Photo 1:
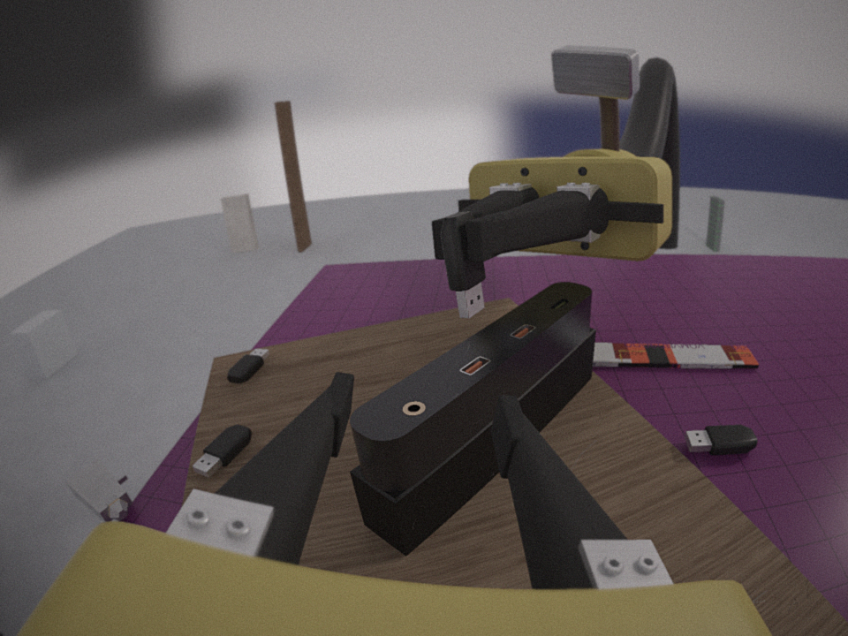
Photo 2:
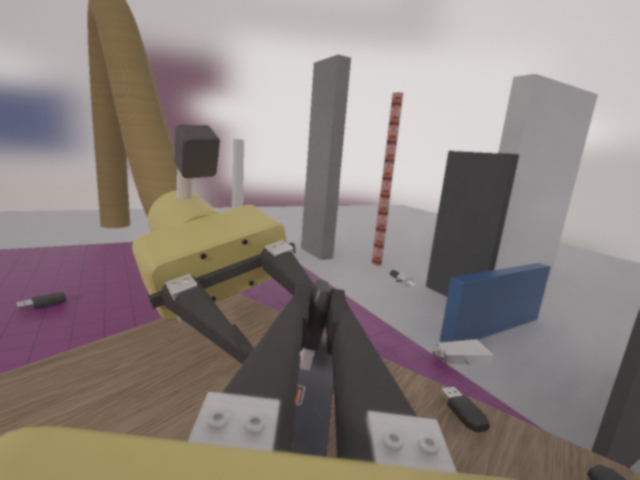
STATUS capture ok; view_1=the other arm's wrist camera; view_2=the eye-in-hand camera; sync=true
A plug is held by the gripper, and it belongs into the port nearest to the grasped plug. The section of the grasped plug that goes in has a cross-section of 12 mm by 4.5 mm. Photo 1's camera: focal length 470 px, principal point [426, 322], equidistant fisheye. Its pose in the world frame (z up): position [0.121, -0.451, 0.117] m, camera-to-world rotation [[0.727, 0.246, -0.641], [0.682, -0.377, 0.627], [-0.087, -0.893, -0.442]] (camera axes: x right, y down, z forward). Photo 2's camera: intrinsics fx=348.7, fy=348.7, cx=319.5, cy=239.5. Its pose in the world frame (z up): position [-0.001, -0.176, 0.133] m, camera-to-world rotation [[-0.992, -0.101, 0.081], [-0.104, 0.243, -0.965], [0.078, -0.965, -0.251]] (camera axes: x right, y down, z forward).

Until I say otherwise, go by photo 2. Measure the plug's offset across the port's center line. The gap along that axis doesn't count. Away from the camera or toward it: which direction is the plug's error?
Toward the camera.
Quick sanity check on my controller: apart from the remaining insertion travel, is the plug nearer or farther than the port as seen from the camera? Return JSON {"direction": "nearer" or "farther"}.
{"direction": "nearer"}
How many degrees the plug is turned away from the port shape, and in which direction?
7° counterclockwise
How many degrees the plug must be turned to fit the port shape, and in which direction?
7° clockwise
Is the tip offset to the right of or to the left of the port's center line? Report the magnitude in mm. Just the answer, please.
3 mm right
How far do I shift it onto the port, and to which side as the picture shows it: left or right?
3 mm to the left
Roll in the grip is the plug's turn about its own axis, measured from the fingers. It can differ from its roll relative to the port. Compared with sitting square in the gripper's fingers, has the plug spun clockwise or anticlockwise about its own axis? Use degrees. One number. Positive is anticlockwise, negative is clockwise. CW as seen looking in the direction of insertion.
0
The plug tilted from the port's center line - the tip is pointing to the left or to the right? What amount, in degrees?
7 degrees left
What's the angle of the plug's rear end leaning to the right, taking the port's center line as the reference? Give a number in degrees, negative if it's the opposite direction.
7
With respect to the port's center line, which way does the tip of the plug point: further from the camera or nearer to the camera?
Further
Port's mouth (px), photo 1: [475, 365]
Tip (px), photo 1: [472, 312]
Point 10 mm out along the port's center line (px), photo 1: [474, 344]
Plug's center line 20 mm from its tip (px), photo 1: [465, 264]
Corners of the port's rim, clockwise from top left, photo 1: [460, 370], [479, 357], [489, 360], [470, 374]
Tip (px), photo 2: [305, 361]
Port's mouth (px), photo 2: [296, 394]
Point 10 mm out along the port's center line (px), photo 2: [298, 377]
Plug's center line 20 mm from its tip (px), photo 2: [313, 324]
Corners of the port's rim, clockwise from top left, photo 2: [293, 385], [303, 386], [300, 404], [289, 402]
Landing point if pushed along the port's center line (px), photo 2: [302, 400]
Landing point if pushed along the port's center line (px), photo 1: [474, 359]
